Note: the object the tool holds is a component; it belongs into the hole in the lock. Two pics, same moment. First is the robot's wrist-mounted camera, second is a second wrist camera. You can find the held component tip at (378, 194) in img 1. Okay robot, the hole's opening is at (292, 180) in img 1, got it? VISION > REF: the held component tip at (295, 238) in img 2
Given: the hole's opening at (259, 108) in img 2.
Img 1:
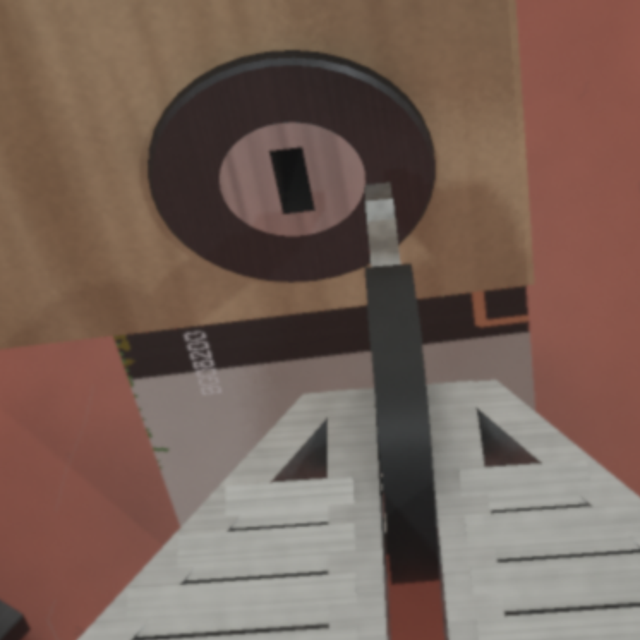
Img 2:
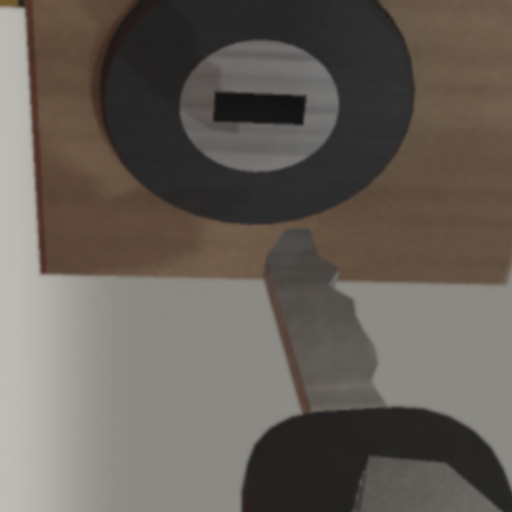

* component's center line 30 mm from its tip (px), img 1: (402, 440)
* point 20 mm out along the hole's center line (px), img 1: (294, 350)
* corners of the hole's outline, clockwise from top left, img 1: (268, 150), (302, 145), (315, 210), (282, 214)
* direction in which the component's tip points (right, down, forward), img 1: [-0.05, -0.60, 0.80]
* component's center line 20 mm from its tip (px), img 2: (356, 431)
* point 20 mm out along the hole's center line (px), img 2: (276, 285)
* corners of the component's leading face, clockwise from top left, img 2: (286, 229), (309, 228), (305, 248), (282, 248)
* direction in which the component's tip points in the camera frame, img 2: [-0.24, -0.77, 0.59]
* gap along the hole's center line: 6.7 mm
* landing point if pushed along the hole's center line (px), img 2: (289, 183)
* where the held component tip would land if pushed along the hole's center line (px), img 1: (374, 142)
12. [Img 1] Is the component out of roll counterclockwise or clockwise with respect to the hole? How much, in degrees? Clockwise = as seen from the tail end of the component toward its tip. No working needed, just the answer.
clockwise, 3.6 degrees
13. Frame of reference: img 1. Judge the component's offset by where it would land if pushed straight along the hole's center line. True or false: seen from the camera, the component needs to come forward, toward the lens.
False
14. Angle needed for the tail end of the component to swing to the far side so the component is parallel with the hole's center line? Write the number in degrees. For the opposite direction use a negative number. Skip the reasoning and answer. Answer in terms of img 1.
8.3
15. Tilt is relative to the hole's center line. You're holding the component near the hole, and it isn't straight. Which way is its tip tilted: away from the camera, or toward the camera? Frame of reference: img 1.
away
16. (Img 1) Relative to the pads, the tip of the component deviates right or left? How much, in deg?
left, 1.1 degrees
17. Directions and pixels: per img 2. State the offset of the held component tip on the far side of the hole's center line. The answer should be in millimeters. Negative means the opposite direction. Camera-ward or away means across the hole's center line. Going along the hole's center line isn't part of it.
7.7
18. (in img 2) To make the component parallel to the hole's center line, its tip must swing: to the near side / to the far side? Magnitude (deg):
far side, 2.7 degrees
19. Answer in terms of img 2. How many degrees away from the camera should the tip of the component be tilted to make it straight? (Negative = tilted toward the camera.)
2.7°
